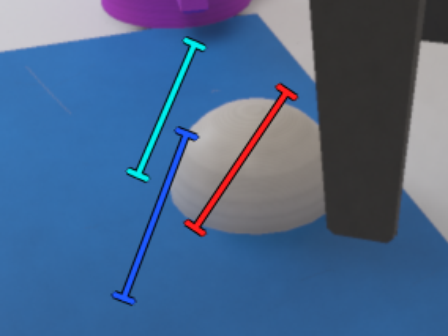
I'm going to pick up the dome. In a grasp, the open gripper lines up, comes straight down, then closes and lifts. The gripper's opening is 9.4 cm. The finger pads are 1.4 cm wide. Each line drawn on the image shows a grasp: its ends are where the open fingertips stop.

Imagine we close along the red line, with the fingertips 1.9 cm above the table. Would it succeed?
No.
